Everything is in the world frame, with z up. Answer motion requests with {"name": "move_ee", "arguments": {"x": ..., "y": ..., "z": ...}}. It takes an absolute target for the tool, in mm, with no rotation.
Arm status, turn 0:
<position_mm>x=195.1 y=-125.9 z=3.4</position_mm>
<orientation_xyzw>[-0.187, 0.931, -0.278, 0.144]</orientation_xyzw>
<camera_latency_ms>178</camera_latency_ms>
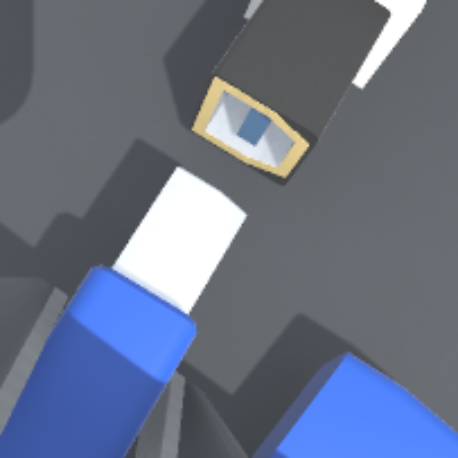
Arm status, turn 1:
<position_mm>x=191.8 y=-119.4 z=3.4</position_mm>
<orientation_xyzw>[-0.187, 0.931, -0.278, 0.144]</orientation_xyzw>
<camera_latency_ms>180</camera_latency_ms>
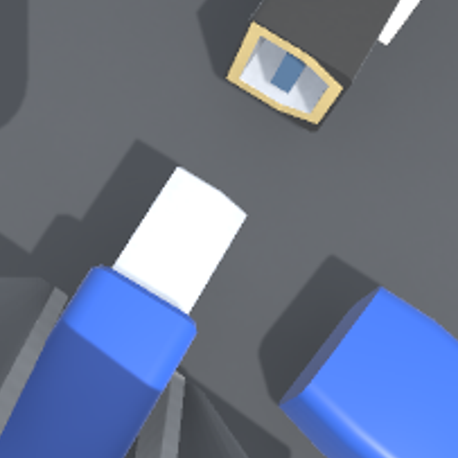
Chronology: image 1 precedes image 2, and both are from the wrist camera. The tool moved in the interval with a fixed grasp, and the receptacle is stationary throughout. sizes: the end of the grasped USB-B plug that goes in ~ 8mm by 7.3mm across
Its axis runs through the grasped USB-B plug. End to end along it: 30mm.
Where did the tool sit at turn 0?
x=195.1 y=-125.9 z=3.4
